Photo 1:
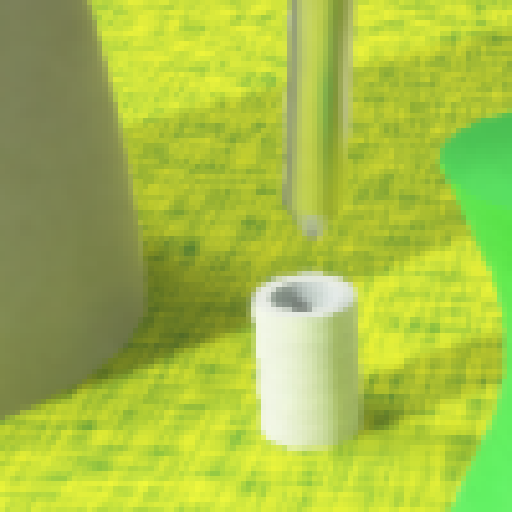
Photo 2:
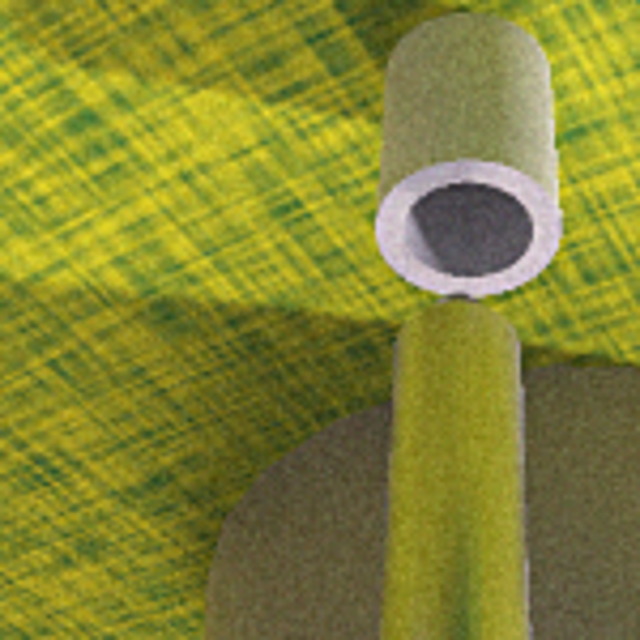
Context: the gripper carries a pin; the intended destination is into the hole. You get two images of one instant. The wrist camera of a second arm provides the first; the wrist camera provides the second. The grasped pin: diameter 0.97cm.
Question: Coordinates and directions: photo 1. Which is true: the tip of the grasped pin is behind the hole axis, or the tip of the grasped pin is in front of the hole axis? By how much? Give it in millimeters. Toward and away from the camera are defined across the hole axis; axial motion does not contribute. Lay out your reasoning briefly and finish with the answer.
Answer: Photo 1: leading end at x=312, y=234, hole at x=305, y=295
Photo 2: leading end at x=458, y=303, hole at x=468, y=231
Let g be the gap along the axis, d the offset away from photo 1's camera, and s the offset to the right in photo 1
s ≈ 1.6 mm
In photo 1 it looks 9.2 mm out along the axis: 0.91 g + 0.42 d = 9.2
In photo 2 it looks -0.9 mm across the axis (right is positive): -0.77 d - 0.64 s = -0.9
Solving: g = 10.2 mm, d = -0.2 mm
Answer: 0.2 mm in front
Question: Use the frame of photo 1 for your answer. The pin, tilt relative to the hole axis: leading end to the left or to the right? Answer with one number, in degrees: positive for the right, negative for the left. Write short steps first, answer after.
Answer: Leading end at x=312, y=234
30 mm back along its center line: x=320, y=49
If it were straight, that would be at x=302, y=45
The difference has a component of 17.2 px to the right
At about 6.9 px/mm, that's 17.2 / 6.9 = 2.5 mm
Its rear end leans asin(2.5 / 30) = 5° that way, so its leading end points to the left
Answer: -5
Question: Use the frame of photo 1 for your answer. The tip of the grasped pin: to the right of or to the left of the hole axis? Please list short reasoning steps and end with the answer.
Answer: Leading end at x=312, y=234, hole at x=305, y=295
Gap along the axis ≈ 10.3 mm
Pushed straight in, it lands at x=315, y=296
Its miss has a component of 10.6 px to the right
Scale that way ≈ 6.48 px/mm
Offset = 10.6 / 6.48 = 1.6 mm
Answer: right
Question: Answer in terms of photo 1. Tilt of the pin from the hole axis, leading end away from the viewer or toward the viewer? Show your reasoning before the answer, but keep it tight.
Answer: If it were straight, the pin would be seen about 67° from end-on
It's seen about 63° from end-on
Its rear end leans 67 - 63 = 4° toward the viewer, so its leading end points away from the viewer
Answer: away
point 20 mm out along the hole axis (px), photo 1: x=298, y=175
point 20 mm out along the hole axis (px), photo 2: x=468, y=404
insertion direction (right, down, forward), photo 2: [0.00, -0.85, 0.52]
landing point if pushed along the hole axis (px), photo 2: x=458, y=219
